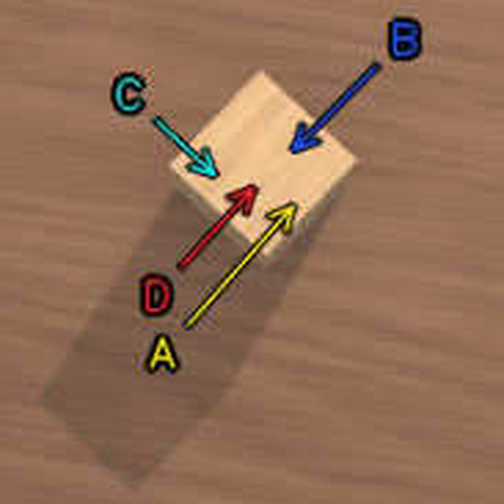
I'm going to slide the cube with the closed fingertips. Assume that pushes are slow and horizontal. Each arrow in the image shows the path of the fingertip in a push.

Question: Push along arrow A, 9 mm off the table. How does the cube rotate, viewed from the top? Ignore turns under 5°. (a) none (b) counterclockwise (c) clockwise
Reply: b
